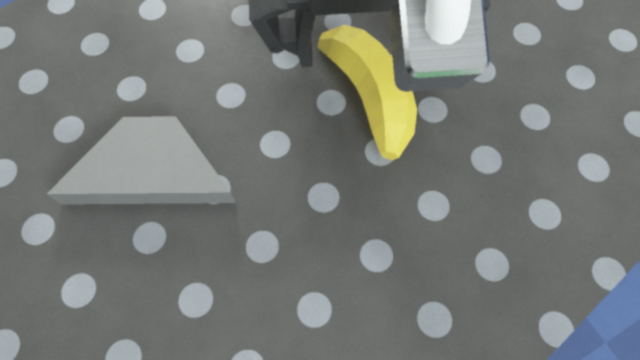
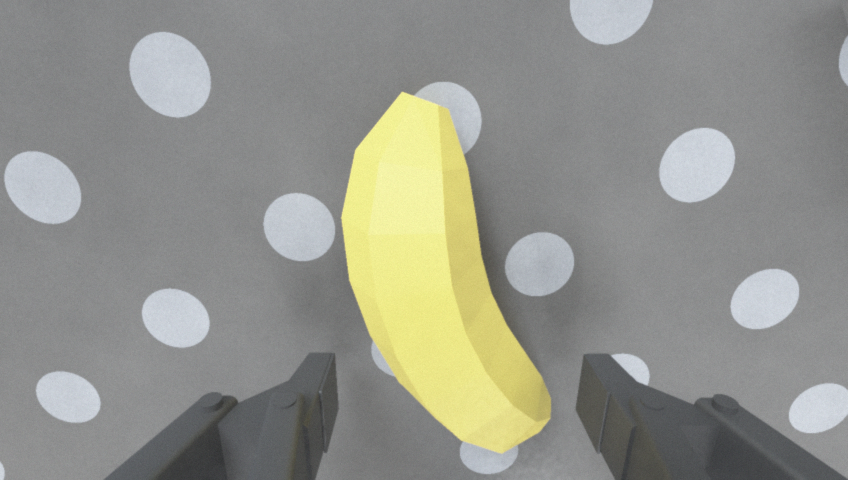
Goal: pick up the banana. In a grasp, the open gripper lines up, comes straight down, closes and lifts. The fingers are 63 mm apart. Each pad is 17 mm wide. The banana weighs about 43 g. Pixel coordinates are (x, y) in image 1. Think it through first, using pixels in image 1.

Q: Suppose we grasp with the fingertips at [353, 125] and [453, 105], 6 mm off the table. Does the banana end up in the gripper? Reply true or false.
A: Way in: clear.
The fingers overlap it by 21 mm from their tips.
Width at the pads: 30 mm
Once gripped, the pads press on it about 5° from head-on.
Weight: about 43 g
Center of mass: [373, 80], 25 mm horizontally from the middle of where it's gripped
The pads can hold that.
Answer: true
